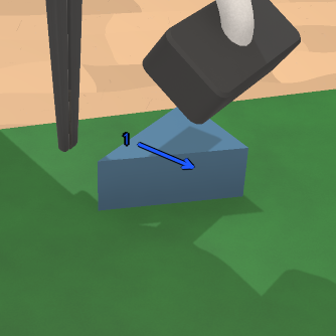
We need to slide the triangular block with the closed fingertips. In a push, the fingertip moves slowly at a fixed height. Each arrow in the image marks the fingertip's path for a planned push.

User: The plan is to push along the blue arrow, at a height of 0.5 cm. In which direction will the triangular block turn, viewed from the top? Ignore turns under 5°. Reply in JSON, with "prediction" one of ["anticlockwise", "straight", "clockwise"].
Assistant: {"prediction": "clockwise"}
